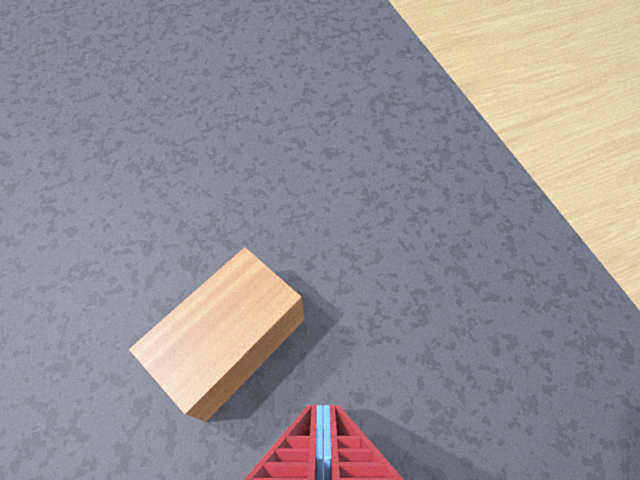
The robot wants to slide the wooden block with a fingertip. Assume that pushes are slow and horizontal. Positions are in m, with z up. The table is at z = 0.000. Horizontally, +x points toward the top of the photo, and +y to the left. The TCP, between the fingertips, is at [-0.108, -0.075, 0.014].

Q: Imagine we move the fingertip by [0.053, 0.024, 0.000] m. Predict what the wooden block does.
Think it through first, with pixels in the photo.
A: The push goes from [323, 431] to [257, 274].
In the photo, it goes mostly up.
The center of mass is at [225, 333].
The push's line passes right of the center of mass.
Pushing up, right of the center of mass, turns it counterclockwise.
Answer: It slides, and turns counterclockwise by about 35° (seen from above).

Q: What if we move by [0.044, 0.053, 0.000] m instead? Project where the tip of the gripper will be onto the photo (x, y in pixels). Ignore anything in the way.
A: [175, 296]

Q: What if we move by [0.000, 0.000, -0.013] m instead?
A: [323, 433]

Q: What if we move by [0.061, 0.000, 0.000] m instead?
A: [322, 254]
